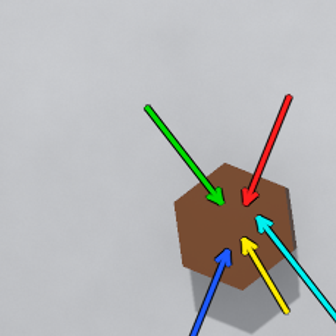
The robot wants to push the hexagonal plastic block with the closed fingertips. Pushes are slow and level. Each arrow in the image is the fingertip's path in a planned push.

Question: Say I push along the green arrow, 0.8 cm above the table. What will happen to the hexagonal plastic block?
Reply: It slides along with almost no turn.
